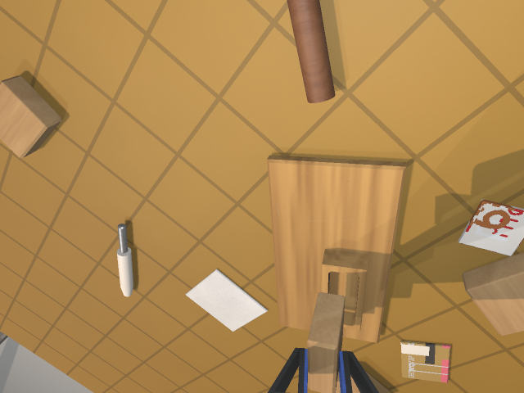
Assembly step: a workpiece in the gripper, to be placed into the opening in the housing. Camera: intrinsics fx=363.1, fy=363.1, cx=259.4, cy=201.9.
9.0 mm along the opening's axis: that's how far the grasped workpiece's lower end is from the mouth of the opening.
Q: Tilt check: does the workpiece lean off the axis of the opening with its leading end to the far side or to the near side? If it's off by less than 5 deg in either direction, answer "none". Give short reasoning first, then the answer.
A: If it were straight, the workpiece would be seen about 50° from end-on
It's seen about 50° from end-on
Its tail end leans 50 - 50 = 0°
=> none

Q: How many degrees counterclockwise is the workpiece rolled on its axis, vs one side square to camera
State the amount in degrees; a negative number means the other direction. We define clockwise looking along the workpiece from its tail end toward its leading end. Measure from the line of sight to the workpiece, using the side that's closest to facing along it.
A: 5

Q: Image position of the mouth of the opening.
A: (342, 299)

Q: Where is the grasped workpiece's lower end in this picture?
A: (331, 317)

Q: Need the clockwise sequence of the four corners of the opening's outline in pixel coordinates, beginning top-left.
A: (328, 270), (359, 275), (354, 326), (326, 321)

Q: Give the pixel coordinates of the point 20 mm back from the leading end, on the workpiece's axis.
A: (323, 361)

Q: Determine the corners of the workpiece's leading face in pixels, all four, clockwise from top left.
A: (320, 291), (343, 295), (340, 340), (320, 336)

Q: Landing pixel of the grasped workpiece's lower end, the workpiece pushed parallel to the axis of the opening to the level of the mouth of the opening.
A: (333, 300)

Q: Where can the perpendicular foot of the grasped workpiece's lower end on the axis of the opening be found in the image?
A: (340, 316)
